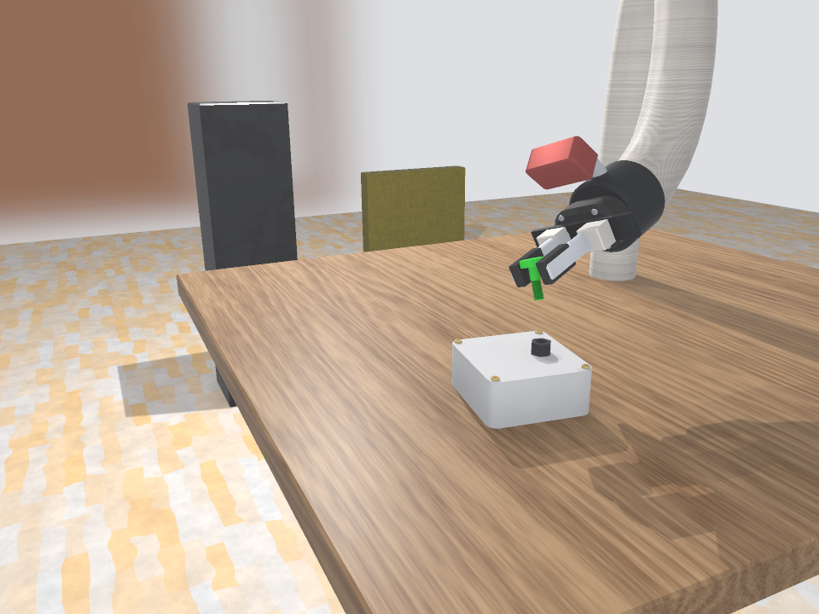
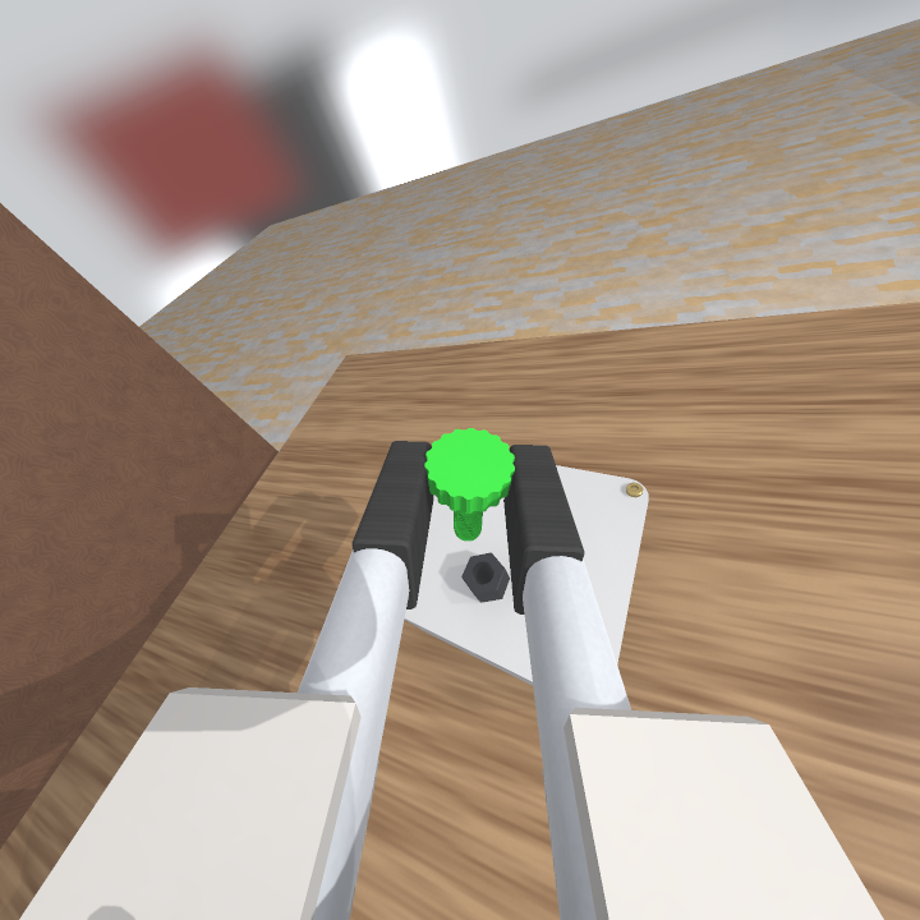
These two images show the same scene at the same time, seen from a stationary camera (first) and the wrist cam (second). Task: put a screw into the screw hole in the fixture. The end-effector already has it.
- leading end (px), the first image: [539, 299]
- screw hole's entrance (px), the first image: [541, 341]
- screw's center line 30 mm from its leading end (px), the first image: [532, 260]
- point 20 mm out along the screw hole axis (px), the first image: [542, 316]
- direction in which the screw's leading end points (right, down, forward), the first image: [0.19, 0.98, 0.09]
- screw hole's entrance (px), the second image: [482, 572]
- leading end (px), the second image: [467, 529]
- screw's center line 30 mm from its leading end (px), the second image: [469, 465]
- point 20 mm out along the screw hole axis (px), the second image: [467, 550]
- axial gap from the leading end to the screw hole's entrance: 33.3 mm
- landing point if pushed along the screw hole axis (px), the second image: [492, 570]
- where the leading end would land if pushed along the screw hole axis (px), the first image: [537, 340]
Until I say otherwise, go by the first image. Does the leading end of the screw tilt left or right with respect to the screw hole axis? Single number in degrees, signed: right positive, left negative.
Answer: +12.8
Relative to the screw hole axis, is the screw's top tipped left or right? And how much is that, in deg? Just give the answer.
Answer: left, 12.8°
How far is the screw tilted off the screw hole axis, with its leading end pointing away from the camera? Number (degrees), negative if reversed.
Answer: -10.5
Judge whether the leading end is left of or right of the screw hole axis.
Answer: left
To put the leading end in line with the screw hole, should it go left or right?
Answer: right
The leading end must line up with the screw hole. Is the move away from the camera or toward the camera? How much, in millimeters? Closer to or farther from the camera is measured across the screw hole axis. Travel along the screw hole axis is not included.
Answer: toward, 1.9 mm
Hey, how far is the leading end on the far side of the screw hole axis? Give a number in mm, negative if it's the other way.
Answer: +1.9
